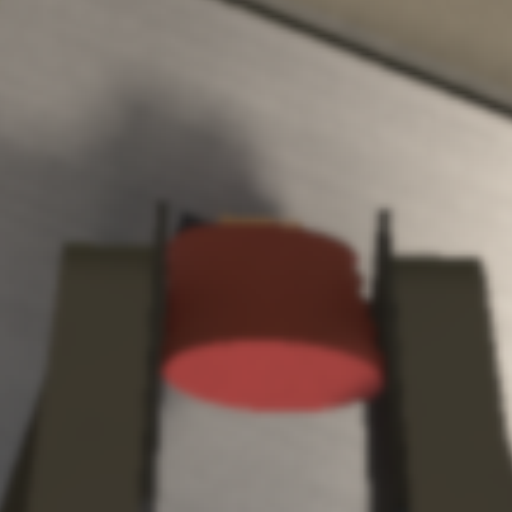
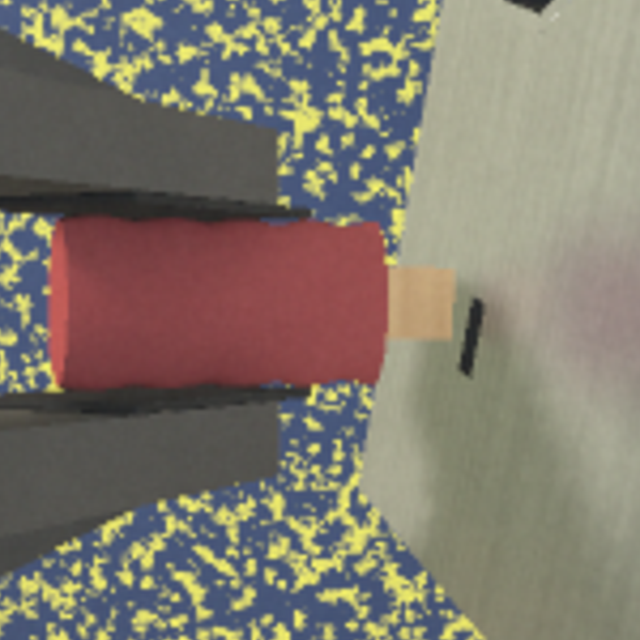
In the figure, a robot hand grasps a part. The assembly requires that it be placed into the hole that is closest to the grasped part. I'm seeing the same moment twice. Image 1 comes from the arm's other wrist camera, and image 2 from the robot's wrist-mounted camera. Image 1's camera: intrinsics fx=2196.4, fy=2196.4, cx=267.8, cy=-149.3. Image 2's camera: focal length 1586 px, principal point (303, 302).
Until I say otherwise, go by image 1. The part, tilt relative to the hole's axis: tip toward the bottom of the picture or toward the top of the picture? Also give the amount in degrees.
up, 7°
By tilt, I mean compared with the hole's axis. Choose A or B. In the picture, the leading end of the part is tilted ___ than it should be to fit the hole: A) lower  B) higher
B
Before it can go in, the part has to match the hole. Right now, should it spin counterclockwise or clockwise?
clockwise
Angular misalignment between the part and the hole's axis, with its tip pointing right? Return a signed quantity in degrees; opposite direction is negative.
+1
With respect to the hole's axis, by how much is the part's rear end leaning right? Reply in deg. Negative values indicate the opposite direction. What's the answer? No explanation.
-1
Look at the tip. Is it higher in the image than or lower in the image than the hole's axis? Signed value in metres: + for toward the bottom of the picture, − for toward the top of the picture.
-0.0011
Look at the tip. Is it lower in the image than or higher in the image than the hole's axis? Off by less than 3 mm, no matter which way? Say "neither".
neither
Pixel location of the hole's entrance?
(220, 243)
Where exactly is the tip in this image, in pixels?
(260, 228)
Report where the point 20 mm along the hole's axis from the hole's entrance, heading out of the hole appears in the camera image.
(230, 295)
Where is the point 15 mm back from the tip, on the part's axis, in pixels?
(266, 295)
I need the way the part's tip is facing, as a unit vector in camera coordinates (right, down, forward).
[-0.02, -0.07, 1.00]
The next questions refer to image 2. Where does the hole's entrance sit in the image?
(471, 337)
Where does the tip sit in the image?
(448, 303)
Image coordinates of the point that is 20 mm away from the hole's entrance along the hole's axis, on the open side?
(205, 333)
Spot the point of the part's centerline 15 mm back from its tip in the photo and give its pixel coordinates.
(262, 303)
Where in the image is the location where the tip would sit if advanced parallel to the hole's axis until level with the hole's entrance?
(464, 303)
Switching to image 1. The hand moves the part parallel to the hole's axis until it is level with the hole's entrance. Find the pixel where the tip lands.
(259, 225)
